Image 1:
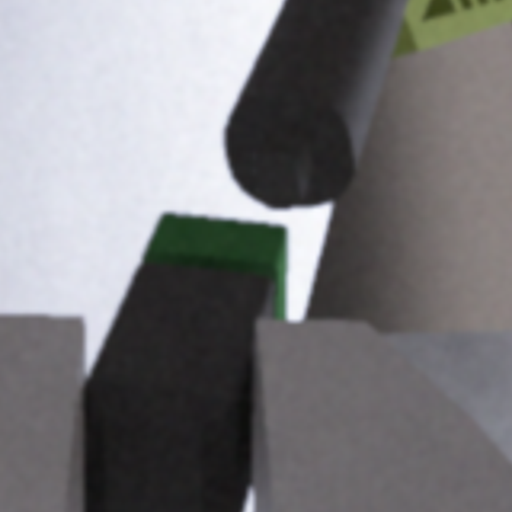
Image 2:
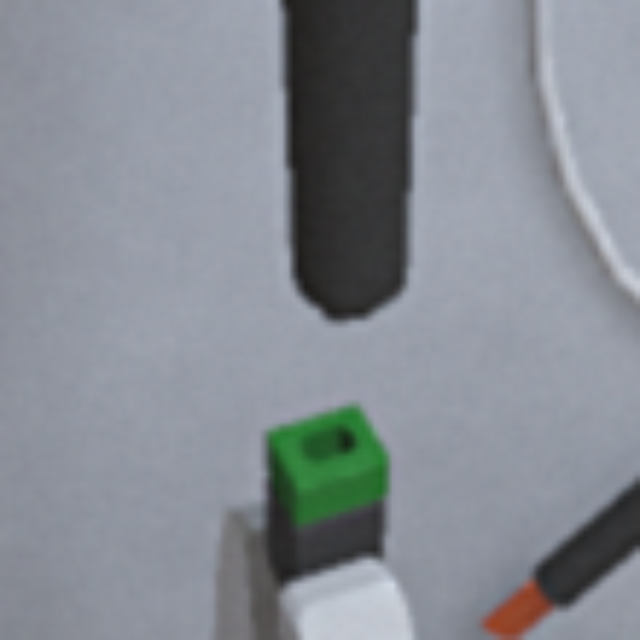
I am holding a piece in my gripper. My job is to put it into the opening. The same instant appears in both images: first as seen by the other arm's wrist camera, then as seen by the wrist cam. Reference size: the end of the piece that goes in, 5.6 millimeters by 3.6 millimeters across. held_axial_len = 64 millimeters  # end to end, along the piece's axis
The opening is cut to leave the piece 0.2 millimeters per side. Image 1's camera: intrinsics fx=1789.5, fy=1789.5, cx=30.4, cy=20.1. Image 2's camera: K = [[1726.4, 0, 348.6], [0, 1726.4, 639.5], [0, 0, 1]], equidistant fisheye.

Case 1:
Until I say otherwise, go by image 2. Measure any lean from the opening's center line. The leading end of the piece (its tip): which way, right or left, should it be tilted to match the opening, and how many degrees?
Left, 2°
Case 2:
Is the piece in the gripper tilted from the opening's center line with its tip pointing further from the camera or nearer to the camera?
further
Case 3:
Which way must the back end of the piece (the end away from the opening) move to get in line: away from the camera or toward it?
Away from the camera
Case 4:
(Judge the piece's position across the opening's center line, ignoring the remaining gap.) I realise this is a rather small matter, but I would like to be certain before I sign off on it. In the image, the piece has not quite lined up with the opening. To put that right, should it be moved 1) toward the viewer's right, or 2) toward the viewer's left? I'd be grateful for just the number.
2
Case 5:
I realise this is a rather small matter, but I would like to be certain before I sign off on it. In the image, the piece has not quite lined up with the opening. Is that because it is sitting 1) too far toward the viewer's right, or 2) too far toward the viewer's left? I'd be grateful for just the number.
1
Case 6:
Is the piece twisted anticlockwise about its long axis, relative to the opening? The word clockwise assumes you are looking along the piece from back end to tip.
no
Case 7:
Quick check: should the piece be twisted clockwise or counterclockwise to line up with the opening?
counterclockwise
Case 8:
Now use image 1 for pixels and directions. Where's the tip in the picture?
[276, 181]
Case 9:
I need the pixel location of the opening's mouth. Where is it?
[223, 286]
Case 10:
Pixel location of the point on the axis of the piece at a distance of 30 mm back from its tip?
[334, 32]
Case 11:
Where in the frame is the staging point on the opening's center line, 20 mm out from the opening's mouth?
[265, 165]
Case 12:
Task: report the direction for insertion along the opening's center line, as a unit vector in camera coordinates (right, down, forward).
[-0.26, 0.34, -0.90]
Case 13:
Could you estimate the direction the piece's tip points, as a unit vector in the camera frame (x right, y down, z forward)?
[-0.30, 0.39, -0.87]
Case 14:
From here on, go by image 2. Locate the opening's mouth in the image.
[327, 443]
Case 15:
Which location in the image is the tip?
[349, 307]
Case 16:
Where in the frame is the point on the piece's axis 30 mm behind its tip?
[349, 66]
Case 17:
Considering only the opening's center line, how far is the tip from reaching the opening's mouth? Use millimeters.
20.1 mm
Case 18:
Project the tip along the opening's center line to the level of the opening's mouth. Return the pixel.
[343, 445]
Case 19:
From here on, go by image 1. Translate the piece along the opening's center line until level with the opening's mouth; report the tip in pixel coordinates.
[235, 305]
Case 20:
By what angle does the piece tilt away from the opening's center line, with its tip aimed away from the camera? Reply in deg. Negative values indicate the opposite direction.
3
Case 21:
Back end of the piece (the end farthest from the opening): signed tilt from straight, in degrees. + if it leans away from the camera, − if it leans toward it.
-3°
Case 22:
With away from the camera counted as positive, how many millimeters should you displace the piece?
-1.1 mm
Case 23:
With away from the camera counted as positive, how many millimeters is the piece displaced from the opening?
1.1 mm
